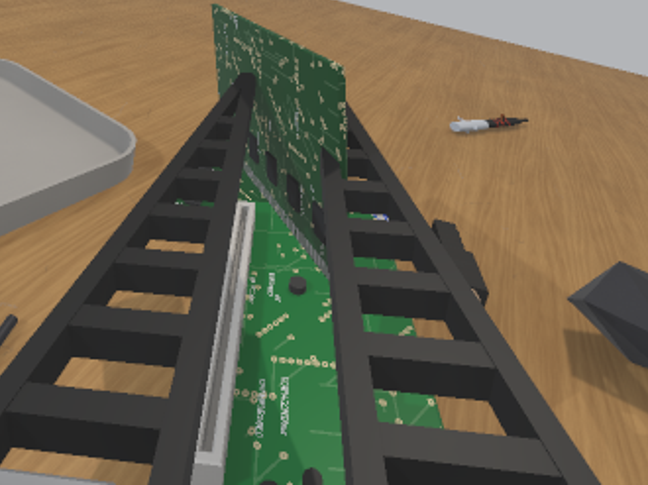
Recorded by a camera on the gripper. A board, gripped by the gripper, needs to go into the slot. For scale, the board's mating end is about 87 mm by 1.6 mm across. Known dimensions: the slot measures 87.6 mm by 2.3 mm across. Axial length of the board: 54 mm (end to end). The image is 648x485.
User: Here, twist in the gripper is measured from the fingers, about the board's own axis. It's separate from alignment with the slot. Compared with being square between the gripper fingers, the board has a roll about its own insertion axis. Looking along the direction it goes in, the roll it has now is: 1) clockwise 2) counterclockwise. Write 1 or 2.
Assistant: 2
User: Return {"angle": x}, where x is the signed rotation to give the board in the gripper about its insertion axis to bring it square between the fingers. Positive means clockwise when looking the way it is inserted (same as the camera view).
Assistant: {"angle": 26}
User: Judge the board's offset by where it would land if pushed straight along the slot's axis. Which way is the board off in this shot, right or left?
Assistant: It's off to the right.
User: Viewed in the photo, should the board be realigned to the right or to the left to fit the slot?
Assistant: Left
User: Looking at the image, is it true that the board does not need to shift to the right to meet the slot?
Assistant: Yes
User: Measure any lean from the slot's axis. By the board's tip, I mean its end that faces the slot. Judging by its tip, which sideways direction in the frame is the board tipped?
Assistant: Right
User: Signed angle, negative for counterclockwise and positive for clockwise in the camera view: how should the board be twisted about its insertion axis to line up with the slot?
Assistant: 26°
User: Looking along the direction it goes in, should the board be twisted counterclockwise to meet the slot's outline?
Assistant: No.
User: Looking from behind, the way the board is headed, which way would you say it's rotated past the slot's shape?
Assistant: Counterclockwise.
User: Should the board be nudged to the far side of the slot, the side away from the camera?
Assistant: No
